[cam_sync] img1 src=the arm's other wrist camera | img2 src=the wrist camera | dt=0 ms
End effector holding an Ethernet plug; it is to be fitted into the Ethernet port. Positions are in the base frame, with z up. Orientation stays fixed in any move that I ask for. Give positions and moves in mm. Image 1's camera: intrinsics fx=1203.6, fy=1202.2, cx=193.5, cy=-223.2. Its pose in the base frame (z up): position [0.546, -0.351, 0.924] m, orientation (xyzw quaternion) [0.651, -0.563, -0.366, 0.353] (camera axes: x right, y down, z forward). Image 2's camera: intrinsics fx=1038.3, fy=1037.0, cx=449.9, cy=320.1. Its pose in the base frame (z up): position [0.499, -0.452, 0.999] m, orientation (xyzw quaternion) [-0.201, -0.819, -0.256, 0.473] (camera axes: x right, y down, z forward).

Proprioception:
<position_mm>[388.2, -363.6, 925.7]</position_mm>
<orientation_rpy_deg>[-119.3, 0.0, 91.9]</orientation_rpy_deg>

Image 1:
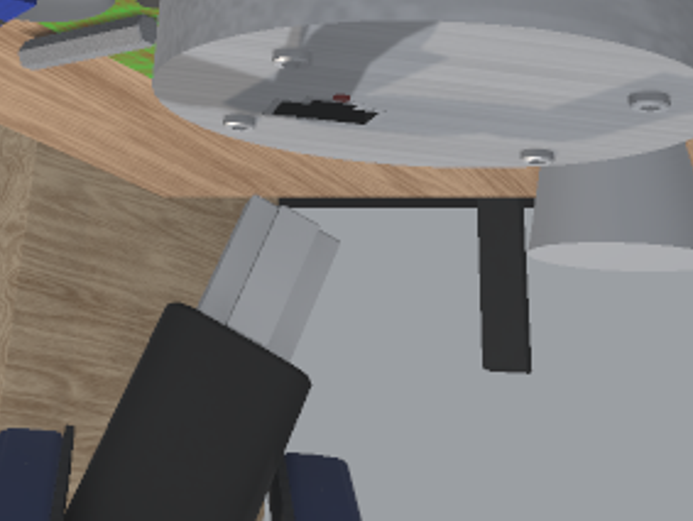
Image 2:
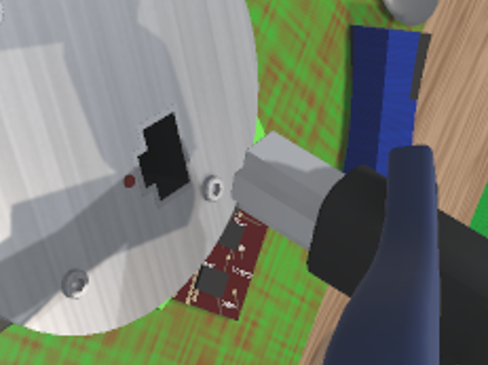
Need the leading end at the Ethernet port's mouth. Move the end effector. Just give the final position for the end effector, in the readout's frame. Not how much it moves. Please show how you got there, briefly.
Now at [388.2, -363.6, 925.7]
Move by [5.2, -2.6, -12.2]
x: 388.2 + 5.2 = 393.4
y: -363.6 - 2.6 = -366.2
z: 925.7 - 12.2 = 913.5
Final answer: [393.4, -366.2, 913.5]

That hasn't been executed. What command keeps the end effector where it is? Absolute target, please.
[388.2, -363.6, 925.7]
